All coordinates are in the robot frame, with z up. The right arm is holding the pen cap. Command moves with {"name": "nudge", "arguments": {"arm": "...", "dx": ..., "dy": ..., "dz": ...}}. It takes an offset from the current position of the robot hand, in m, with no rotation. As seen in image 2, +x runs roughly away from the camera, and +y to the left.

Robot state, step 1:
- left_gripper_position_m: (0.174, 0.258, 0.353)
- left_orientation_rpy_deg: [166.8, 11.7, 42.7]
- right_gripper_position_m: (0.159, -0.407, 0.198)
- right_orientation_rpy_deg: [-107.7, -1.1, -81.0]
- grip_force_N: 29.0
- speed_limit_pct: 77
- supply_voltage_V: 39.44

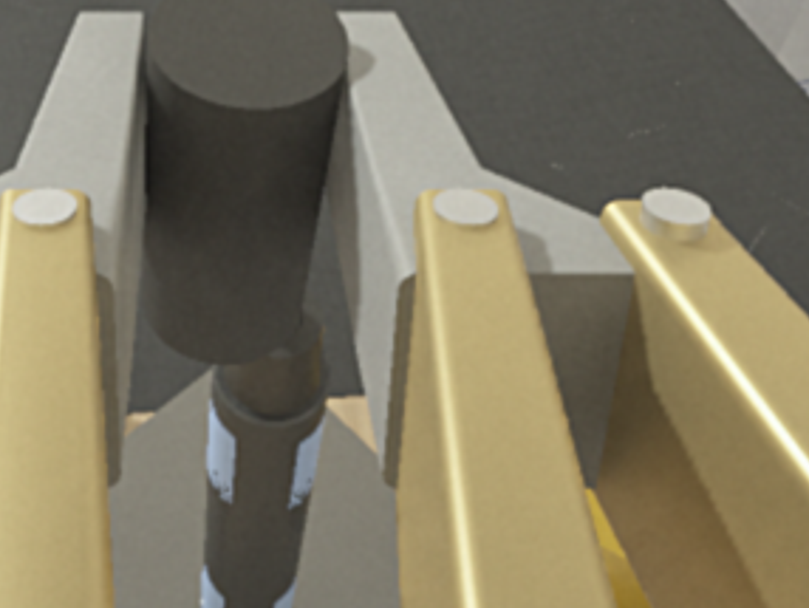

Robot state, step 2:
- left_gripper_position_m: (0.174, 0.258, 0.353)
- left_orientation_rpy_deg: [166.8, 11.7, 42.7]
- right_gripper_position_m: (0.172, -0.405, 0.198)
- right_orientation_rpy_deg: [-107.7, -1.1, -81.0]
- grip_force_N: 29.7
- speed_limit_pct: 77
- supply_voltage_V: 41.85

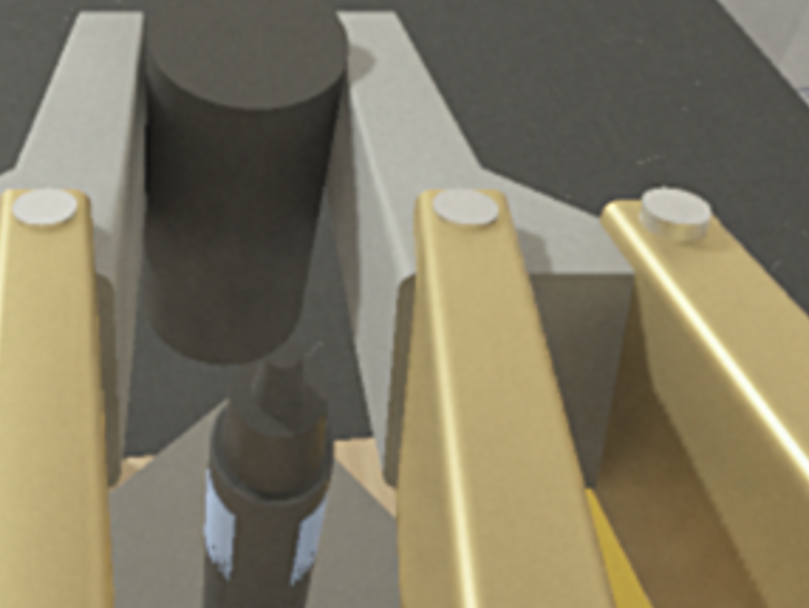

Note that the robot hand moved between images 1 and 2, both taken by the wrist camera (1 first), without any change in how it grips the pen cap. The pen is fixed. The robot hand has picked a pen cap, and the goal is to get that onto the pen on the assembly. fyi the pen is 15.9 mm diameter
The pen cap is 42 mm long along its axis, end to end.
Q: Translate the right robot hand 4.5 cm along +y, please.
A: {"name": "nudge", "arguments": {"arm": "right", "dx": 0.000, "dy": 0.045, "dz": 0.000}}
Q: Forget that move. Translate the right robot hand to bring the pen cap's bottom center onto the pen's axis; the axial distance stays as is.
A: {"name": "nudge", "arguments": {"arm": "right", "dx": 0.008, "dy": -0.008, "dz": 0.000}}
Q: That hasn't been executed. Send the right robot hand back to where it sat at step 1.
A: {"name": "nudge", "arguments": {"arm": "right", "dx": -0.013, "dy": -0.002, "dz": 0.000}}
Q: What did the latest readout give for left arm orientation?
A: [166.8, 11.7, 42.7]
